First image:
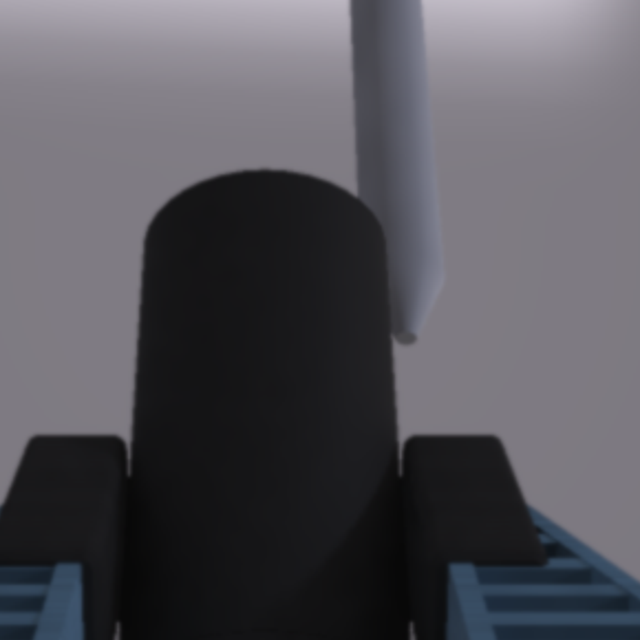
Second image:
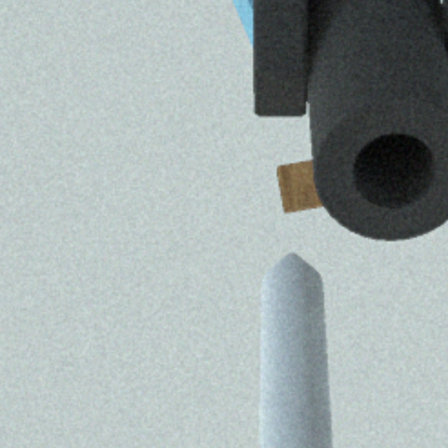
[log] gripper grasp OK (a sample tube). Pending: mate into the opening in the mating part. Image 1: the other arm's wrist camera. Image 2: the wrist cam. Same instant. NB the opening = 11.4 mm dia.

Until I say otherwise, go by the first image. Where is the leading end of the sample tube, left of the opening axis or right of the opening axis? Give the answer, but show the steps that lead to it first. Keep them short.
Tip at (406, 338), opening at (264, 250)
Gap along the axis ≈ 0.5 mm
Pushed straight in, it lands at (406, 342)
Its miss has a component of 138.1 px right
Scale that way ≈ 10.63 px/mm
Offset = 138.1 / 10.63 = 13.0 mm
Final answer: Right
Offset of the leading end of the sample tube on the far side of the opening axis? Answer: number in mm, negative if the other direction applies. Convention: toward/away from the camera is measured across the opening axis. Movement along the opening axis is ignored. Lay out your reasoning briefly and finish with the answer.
The first image: tip at (406, 338), opening at (264, 250)
The second image: tip at (291, 259), opening at (394, 171)
Let g be the gap along the axis, d the offset away from the first image's camera, and s the offset to the right in the first image
s ≈ 13.0 mm
In the first image it looks -8.6 mm out along the axis: 0.75 g - 0.66 d + 0.04 s = -8.6
In the second image it looks 9.4 mm out along the axis: 0.46 g + 0.86 d - 0.23 s = 9.4
Solving: g = 0.4 mm, d = 14.2 mm
Final answer: 14.2
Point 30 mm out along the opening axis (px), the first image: (264, 31)
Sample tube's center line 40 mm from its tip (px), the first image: (389, 58)
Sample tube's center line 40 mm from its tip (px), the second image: (295, 431)
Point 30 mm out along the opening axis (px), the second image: (415, 287)
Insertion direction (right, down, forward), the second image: [-0.05, -0.58, 0.81]
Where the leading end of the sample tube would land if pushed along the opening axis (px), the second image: (291, 257)
